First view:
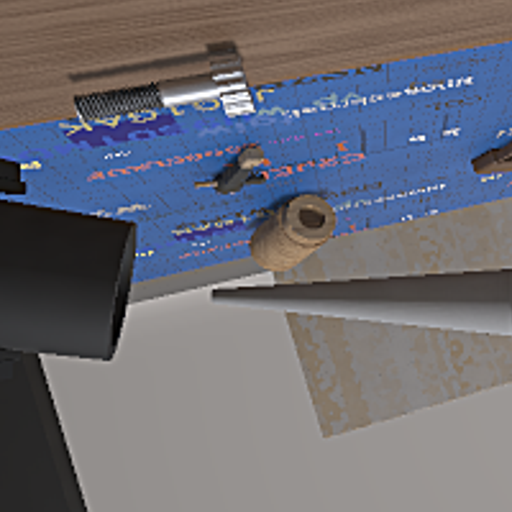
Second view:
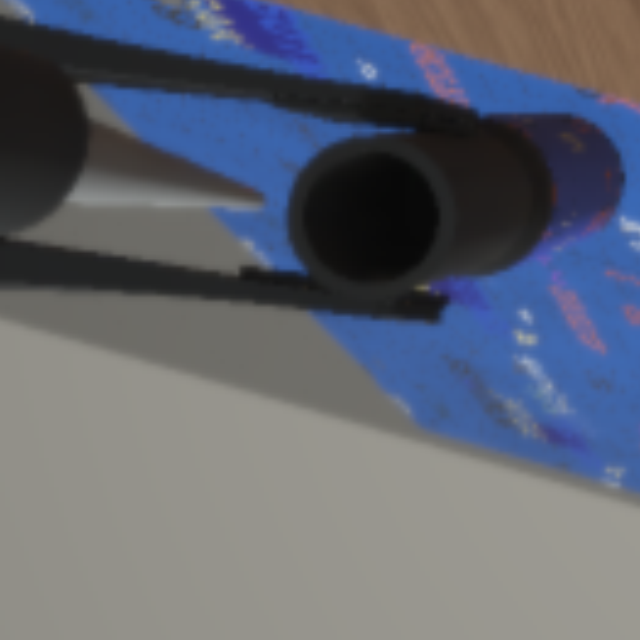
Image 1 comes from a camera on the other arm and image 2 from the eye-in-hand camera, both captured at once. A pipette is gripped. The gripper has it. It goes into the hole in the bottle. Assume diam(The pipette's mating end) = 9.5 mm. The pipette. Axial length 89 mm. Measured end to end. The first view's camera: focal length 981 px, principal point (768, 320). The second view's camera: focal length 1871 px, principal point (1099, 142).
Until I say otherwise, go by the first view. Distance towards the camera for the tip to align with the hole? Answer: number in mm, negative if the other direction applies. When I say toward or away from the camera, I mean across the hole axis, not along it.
-8.9
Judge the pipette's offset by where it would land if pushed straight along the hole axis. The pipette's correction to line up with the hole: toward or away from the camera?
Away
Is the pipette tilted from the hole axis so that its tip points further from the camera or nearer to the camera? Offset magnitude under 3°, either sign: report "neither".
further
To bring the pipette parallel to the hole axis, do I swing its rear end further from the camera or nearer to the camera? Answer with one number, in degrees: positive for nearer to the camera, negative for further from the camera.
-13.4
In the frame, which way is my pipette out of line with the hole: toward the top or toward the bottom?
top
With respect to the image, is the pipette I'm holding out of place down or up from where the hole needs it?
up
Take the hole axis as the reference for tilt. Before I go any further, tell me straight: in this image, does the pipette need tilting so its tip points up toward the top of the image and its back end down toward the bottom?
Yes
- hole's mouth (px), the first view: (123, 291)
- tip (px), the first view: (213, 296)
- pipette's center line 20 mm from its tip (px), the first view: (378, 299)
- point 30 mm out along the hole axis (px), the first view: (365, 325)
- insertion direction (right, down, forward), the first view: [-0.87, -0.15, -0.47]
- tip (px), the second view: (258, 200)
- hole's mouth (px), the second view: (371, 217)
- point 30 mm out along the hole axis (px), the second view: (277, 237)
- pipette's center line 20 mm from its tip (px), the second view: (141, 174)
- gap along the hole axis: 10.4 mm
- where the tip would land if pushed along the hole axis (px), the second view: (291, 195)
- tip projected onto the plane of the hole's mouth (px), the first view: (117, 282)
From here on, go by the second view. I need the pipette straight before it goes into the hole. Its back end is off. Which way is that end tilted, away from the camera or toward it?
Away from the camera.
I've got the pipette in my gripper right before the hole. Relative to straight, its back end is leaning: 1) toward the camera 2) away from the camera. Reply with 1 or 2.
2
